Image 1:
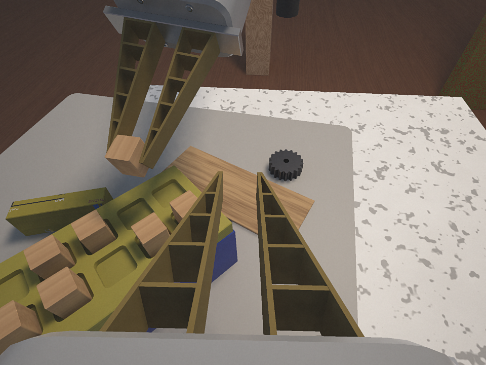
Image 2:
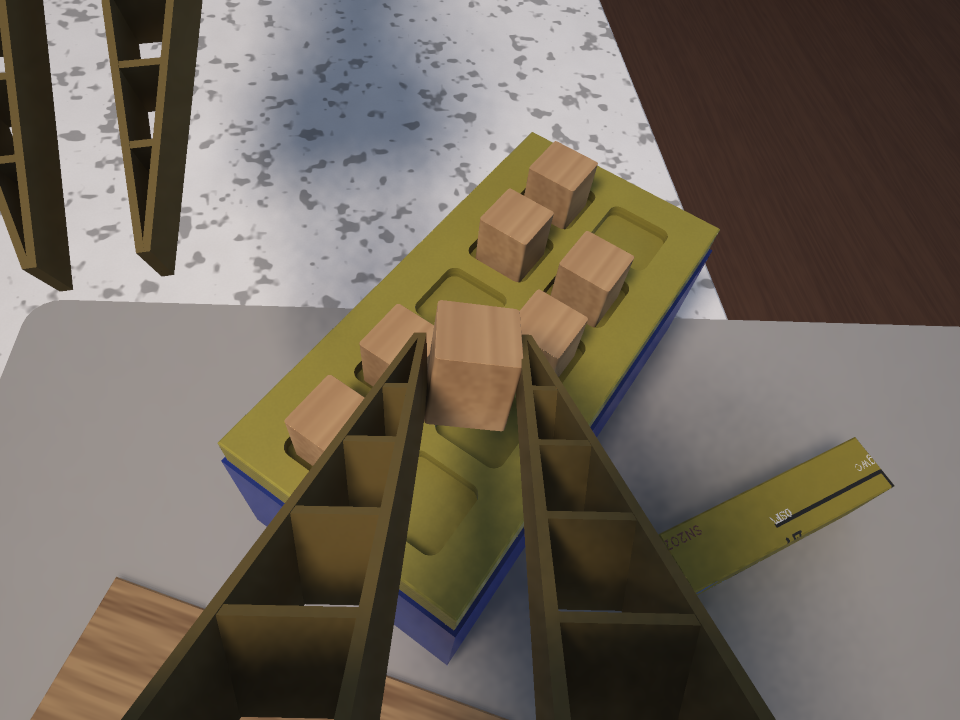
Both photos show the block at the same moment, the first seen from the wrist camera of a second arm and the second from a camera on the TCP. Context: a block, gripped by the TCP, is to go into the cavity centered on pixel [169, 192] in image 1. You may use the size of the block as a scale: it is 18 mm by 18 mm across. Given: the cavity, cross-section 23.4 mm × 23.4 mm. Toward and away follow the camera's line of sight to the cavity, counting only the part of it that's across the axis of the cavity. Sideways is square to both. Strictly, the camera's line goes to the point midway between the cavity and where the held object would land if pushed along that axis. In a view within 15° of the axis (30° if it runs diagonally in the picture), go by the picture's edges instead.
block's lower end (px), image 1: (138, 164)
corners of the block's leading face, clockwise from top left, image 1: (132, 152), (154, 155), (144, 177), (121, 174)
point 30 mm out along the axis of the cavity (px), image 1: (160, 167)
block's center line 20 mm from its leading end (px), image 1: (122, 147)
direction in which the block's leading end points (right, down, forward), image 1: [0.16, 0.48, 0.86]
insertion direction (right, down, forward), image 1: [0.02, 0.65, 0.76]
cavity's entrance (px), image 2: (424, 500)
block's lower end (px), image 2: (464, 397)
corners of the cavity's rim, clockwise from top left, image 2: (415, 445), (483, 491), (433, 561), (362, 509)
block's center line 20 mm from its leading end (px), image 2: (479, 334)
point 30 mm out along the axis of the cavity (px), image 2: (425, 456)
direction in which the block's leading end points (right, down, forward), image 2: [-0.16, 0.70, 0.70]
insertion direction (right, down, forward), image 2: [-0.08, 0.52, 0.85]
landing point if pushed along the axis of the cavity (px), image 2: (455, 466)
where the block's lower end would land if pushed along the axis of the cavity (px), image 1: (154, 200)
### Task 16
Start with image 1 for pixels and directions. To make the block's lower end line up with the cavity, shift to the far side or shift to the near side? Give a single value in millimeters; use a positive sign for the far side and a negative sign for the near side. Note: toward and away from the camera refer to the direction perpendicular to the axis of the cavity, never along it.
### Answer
2.0
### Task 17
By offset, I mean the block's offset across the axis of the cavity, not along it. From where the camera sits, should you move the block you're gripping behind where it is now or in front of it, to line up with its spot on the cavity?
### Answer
Behind
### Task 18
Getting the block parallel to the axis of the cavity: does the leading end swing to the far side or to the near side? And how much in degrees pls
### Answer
near side, 6.8°
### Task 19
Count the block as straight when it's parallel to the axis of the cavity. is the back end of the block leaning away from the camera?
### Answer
no
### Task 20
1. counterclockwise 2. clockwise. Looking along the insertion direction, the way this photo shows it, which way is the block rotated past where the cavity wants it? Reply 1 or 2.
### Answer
1
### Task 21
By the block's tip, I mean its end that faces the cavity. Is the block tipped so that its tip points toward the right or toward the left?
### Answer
Its tip points toward the right.
